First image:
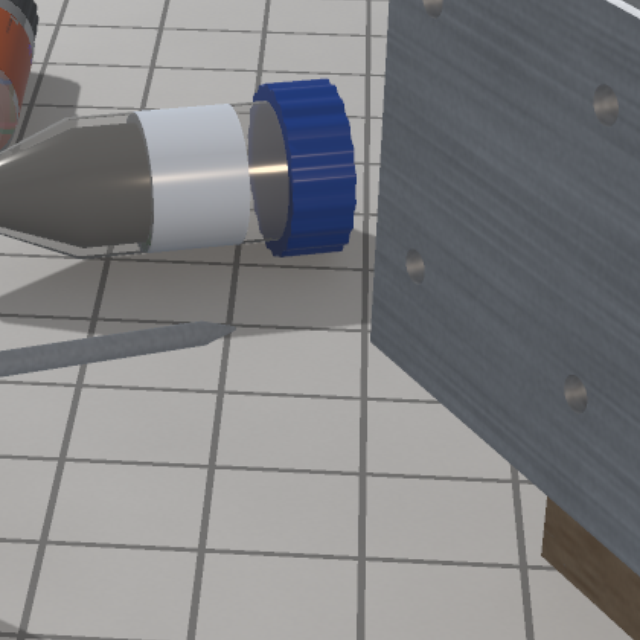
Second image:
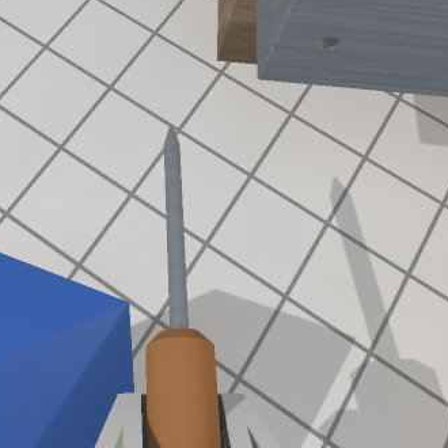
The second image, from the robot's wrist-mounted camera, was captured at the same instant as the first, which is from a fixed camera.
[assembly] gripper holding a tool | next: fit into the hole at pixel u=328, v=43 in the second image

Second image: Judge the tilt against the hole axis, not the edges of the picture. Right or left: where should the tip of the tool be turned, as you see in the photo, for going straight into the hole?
right
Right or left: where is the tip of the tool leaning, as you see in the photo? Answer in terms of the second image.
left
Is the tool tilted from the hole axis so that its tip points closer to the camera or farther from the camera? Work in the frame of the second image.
farther
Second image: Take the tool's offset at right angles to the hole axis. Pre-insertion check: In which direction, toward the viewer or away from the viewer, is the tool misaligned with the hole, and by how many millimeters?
Away from the viewer, 12.3 mm
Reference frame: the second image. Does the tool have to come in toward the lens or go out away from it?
in
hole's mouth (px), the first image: [415, 266]
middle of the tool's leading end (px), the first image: [234, 328]
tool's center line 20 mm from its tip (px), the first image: [89, 350]
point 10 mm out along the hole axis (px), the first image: [335, 283]
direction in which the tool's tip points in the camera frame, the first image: [0.87, -0.13, 0.48]
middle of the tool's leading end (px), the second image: [171, 124]
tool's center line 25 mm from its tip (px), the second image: [176, 249]
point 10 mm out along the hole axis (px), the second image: [331, 94]
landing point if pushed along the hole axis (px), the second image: [173, 82]
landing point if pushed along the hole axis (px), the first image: [302, 313]
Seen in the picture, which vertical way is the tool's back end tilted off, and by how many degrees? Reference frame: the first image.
Up, 3°
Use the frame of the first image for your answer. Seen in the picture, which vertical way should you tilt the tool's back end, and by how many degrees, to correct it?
Down, 3°
